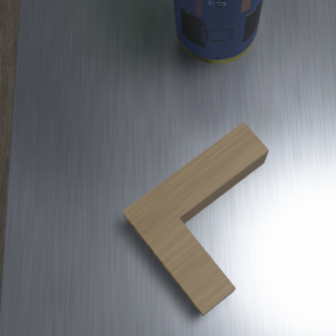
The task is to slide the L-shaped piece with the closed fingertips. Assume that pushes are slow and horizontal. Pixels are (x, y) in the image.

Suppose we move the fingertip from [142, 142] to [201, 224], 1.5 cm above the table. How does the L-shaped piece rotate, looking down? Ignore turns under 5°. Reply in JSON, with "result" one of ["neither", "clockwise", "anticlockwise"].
{"result": "neither"}
